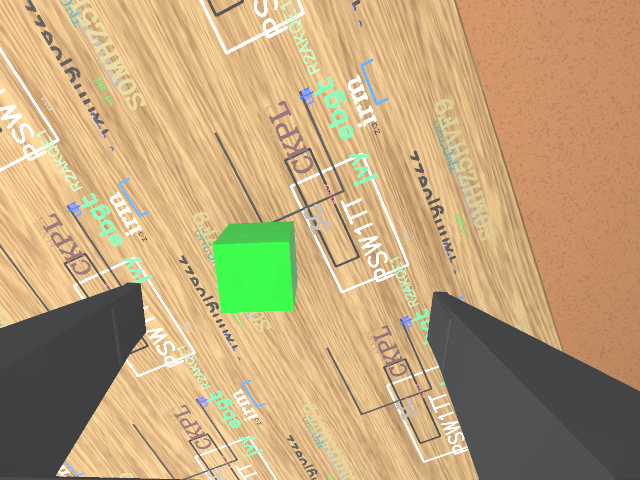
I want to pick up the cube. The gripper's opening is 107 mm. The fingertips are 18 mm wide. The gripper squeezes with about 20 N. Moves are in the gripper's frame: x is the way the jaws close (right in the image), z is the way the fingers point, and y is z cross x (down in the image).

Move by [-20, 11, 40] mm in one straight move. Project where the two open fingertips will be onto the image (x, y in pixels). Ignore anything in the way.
[139, 287] and [363, 293]

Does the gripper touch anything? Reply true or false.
false

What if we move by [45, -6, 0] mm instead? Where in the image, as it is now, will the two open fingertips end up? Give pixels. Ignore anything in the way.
[264, 296] and [551, 304]

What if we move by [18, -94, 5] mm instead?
[177, 33] and [518, 45]

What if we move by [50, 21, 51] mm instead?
[287, 300] and [495, 306]

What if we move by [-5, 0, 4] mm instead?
[136, 302] and [414, 310]

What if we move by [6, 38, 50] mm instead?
[203, 327] and [407, 333]

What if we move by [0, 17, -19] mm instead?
[125, 379] and [437, 387]

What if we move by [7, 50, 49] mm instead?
[206, 349] and [408, 354]

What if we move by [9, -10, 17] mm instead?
[181, 268] and [444, 275]
